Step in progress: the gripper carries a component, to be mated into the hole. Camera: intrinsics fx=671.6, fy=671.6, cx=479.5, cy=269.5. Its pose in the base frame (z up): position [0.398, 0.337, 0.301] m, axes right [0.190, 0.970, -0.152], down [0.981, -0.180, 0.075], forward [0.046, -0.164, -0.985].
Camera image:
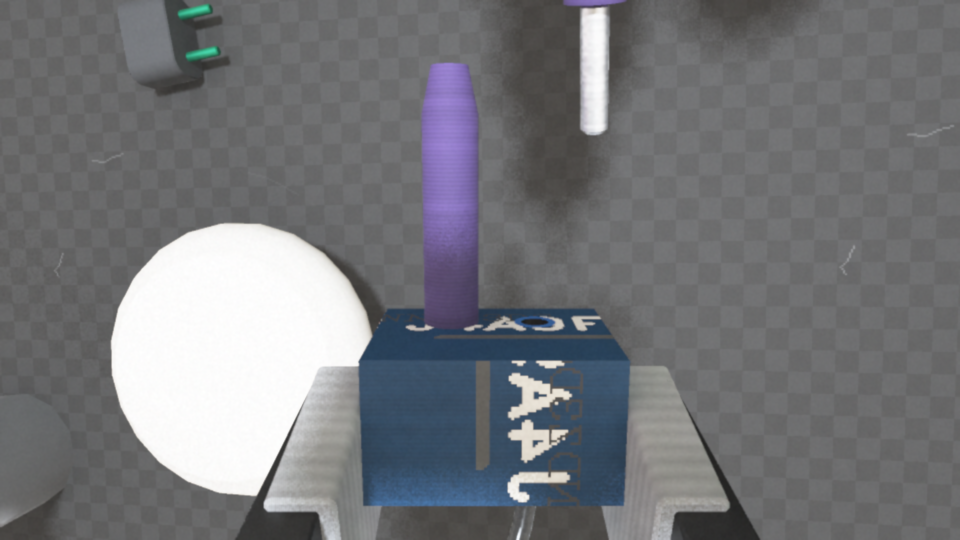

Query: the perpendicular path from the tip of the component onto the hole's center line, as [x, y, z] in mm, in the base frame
[-1.7, -8.1, -0.1]
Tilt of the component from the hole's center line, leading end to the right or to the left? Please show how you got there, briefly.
Leading end at (594, 132)
10 mm back along its center line: (594, 62)
If it were straight, that would be at (596, 62)
The difference has a component of 2.5 px to the left
At about 7.07 px/mm, that's 2.5 / 7.07 = 0.4 mm
Its back end leans asin(0.4 / 10) = 2° that way, so its leading end points to the right
=> right
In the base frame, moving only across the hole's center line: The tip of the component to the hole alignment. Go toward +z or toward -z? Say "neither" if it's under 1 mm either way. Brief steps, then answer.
Move to the right ≈ -8.3 mm, along [0.21, 0.98, -0.03]
Move further from the camera ≈ 0.3 mm, along [-0.11, -0.01, -0.99]
z: -8.3 × -0.03 + 0.3 × -0.99 = 0.0 mm
=> neither
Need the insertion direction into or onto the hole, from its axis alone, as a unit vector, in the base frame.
[0.97, -0.21, -0.11]
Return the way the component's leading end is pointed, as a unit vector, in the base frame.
[0.91, -0.17, -0.38]
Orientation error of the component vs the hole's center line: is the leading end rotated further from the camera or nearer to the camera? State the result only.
further
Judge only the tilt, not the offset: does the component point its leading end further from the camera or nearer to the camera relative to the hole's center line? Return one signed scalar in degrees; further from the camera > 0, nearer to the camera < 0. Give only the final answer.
16
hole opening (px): (534, 322)
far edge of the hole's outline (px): (535, 318)
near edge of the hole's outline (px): (534, 325)
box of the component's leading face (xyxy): [584, 129, 603, 134]
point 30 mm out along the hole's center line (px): (537, 128)
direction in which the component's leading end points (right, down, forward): [0.07, 0.89, 0.44]
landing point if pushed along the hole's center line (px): (588, 324)
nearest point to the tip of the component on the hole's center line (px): (537, 132)
